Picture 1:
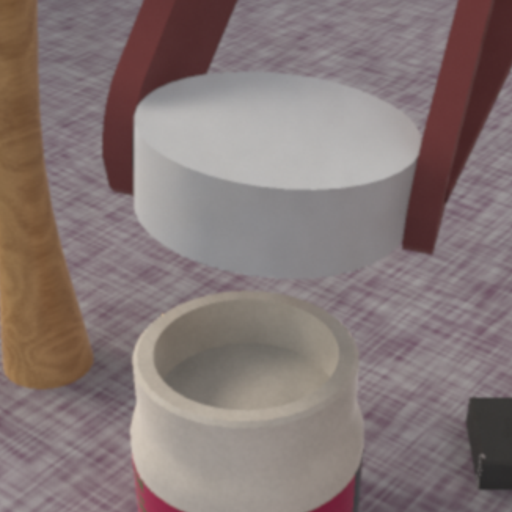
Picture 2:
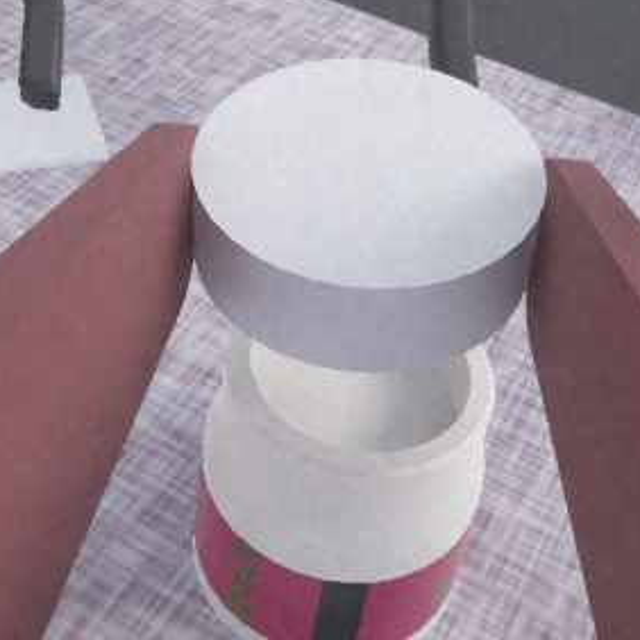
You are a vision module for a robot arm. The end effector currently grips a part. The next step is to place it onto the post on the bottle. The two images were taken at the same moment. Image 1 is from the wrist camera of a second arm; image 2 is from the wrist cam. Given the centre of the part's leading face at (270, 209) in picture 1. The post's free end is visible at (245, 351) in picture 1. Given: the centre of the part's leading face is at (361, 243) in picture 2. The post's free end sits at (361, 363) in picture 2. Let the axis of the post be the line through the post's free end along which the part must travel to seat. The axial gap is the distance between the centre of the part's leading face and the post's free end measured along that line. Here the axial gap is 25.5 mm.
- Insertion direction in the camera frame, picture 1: [0.00, 0.75, 0.67]
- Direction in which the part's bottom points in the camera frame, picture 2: [-0.04, 0.80, 0.60]

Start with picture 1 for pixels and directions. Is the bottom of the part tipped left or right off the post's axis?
Left

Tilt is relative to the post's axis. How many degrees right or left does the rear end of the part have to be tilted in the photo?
5° left.
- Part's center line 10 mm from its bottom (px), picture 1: (276, 150)
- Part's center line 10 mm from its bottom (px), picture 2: (366, 185)
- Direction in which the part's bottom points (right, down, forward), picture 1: [-0.08, 0.77, 0.63]
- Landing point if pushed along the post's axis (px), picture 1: (270, 340)
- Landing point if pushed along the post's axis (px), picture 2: (335, 380)

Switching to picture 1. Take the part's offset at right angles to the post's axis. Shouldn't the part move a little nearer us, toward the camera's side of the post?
Yes

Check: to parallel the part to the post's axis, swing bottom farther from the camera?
Yes

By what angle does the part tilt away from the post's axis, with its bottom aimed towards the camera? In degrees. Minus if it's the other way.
2
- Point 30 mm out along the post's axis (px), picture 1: (243, 193)
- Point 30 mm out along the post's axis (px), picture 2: (394, 200)

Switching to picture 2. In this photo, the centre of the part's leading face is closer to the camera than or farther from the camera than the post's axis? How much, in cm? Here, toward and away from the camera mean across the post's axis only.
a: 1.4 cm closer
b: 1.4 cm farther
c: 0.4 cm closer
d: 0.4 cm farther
c
